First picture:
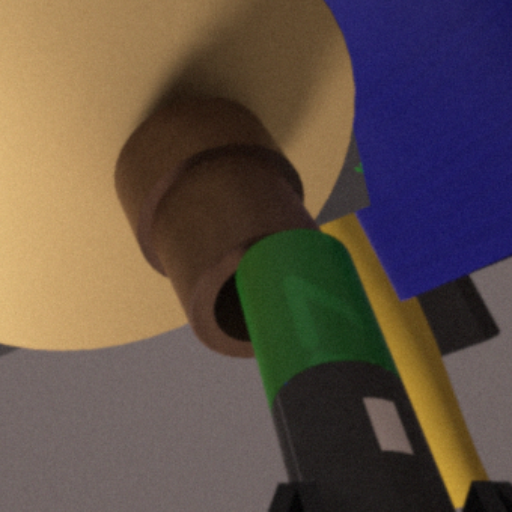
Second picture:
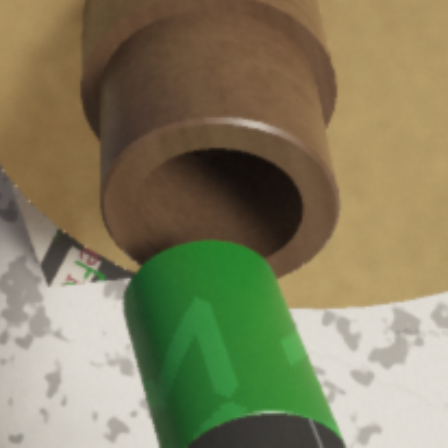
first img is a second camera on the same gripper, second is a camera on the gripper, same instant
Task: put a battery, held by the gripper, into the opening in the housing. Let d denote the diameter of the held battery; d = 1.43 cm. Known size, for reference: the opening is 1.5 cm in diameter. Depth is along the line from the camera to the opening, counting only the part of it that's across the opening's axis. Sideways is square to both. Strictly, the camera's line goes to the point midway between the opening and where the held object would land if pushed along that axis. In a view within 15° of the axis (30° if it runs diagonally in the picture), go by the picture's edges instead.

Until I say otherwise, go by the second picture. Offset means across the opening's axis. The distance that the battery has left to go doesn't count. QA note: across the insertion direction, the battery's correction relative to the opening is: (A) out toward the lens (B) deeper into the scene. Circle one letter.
A
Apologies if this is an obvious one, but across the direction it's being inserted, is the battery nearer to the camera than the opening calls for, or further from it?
further
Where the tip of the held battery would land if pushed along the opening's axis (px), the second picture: (196, 267)
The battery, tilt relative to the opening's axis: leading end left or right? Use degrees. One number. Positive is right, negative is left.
-11
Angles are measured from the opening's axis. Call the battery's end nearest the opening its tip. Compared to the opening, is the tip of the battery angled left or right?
Left.
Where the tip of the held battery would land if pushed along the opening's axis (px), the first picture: (281, 251)
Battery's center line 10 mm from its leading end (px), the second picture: (227, 380)
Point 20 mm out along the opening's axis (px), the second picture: (236, 388)
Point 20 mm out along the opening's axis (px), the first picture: (341, 425)
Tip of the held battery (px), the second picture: (198, 295)
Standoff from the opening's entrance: 4 mm
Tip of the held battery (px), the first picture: (293, 270)
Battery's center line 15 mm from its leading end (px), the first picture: (327, 371)
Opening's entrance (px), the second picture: (217, 209)
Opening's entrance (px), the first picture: (268, 298)
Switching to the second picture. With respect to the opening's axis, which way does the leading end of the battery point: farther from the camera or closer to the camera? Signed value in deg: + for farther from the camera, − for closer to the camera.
1
